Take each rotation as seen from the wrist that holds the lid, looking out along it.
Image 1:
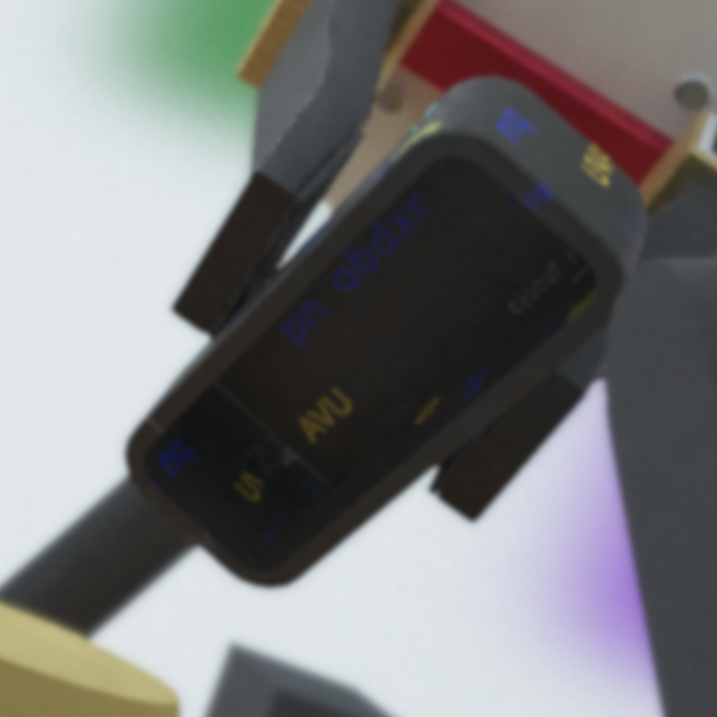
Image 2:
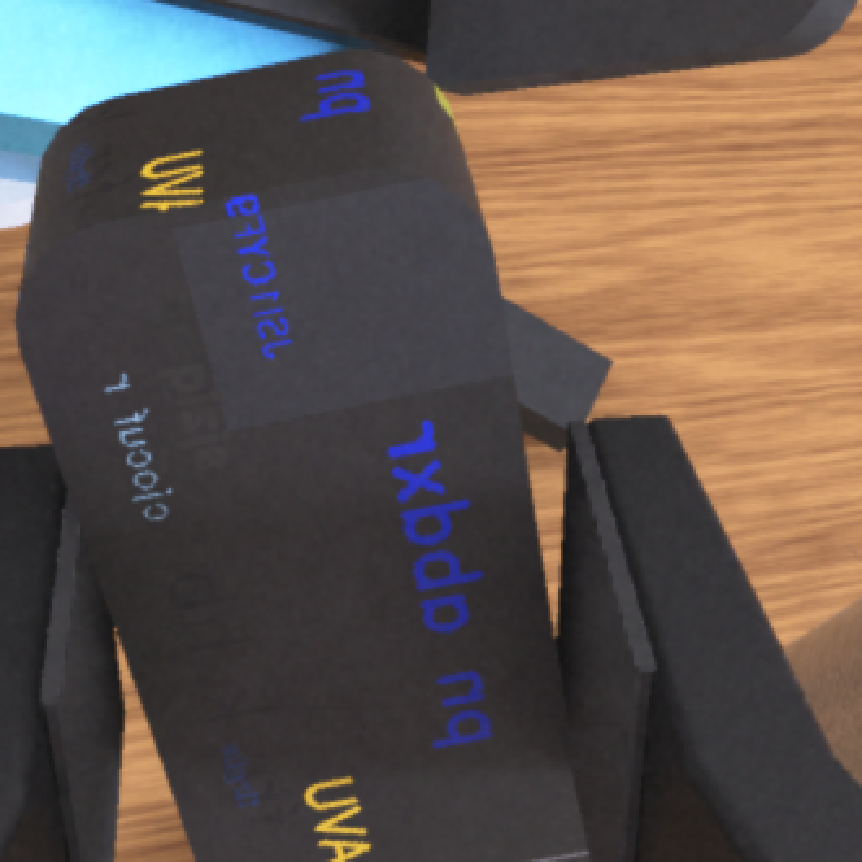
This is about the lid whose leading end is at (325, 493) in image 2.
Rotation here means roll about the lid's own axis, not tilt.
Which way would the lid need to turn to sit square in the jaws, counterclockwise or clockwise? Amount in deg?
Clockwise, 9°

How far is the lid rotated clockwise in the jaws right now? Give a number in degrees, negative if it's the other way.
-9
